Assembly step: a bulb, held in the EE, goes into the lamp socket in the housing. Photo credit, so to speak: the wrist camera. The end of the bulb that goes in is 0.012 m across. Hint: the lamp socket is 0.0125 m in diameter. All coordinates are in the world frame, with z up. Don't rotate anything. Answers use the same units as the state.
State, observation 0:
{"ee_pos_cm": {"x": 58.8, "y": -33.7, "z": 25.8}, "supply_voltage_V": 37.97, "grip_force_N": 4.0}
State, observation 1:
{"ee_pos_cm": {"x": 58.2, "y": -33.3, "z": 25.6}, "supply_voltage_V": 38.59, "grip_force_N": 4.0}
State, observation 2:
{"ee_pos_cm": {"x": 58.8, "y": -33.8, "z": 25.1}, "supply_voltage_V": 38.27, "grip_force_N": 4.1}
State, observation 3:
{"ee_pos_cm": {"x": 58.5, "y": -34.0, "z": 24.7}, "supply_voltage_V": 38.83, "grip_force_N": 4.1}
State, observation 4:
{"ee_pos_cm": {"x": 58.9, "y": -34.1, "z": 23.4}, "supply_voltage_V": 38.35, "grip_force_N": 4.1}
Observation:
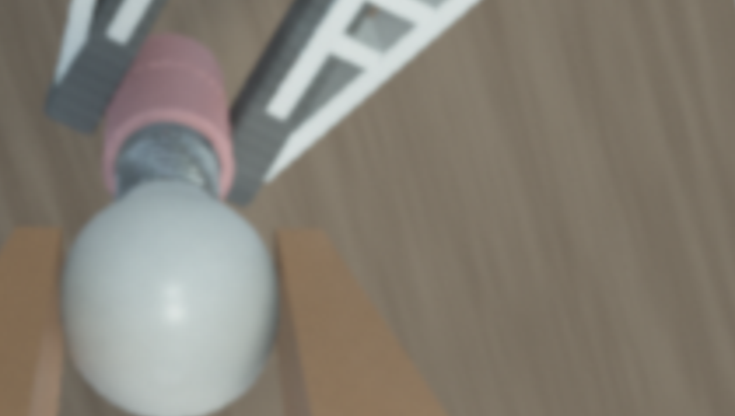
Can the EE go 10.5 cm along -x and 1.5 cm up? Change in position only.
{"x": -10.5, "y": 0.0, "z": 1.5}
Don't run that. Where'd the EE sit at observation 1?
{"x": 58.2, "y": -33.3, "z": 25.6}
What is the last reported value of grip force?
4.1 N
